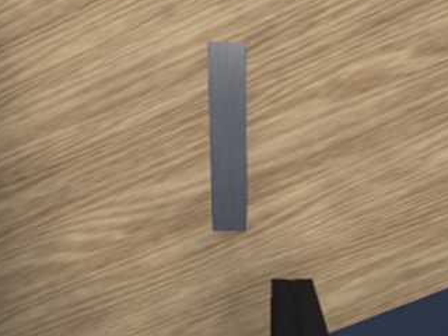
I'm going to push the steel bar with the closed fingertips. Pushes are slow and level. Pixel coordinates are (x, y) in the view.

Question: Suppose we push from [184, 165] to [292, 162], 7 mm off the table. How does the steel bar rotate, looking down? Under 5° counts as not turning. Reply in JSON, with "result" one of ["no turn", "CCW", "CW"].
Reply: {"result": "CCW"}
